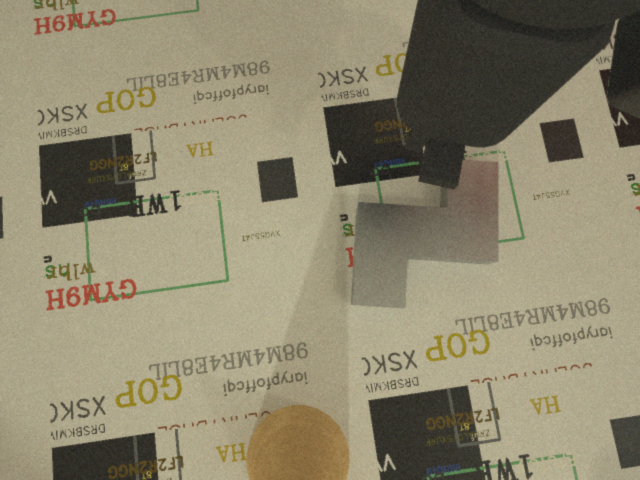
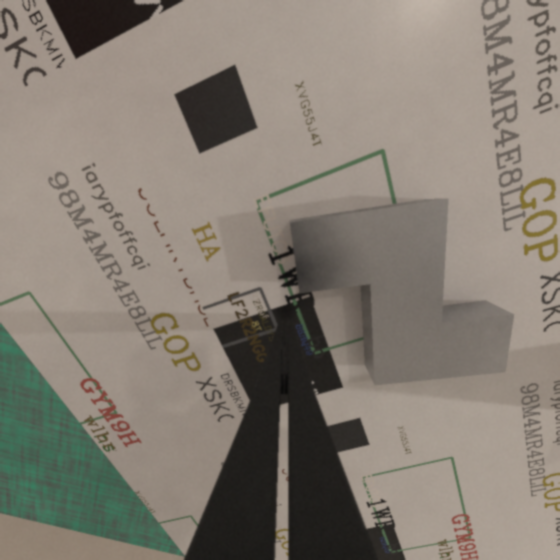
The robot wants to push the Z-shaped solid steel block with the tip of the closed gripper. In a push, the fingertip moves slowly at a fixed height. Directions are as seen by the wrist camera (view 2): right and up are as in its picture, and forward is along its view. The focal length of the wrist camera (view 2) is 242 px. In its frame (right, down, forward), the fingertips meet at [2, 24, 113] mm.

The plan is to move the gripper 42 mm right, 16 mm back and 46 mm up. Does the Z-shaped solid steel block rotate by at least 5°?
Yes.
